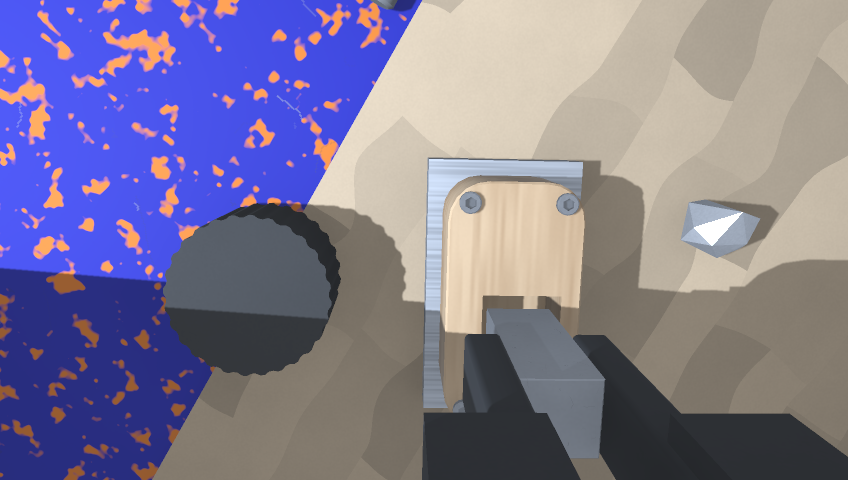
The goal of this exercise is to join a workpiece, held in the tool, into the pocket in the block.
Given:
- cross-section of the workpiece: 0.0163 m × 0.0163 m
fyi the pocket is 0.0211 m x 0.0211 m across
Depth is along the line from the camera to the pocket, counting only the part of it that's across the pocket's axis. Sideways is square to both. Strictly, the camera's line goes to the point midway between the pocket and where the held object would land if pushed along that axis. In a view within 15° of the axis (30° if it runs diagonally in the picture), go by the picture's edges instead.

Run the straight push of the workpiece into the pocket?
Yes. It's lined up and straight, so slide it straight in.
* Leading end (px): (516, 338)
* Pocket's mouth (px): (520, 333)
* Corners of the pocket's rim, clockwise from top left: (482, 295), (561, 296), (556, 371), (479, 370)
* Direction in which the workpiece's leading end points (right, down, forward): [-0.04, -0.18, 0.98]

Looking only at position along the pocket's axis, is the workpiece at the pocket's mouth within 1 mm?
No
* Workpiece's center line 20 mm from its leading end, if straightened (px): (532, 367)
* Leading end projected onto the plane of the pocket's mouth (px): (513, 333)
